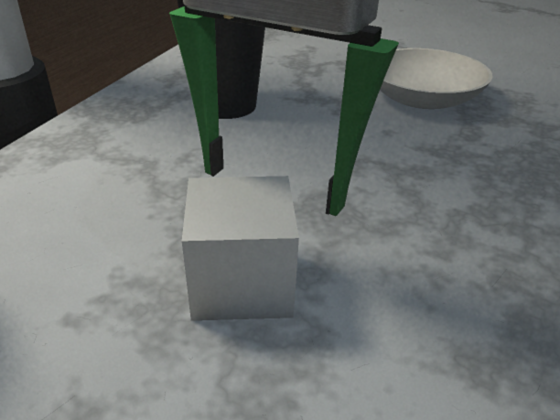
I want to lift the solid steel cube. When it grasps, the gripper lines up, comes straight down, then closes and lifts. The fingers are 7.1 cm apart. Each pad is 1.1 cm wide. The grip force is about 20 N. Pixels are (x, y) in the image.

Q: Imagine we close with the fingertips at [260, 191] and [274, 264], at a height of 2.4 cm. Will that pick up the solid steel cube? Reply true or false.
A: false
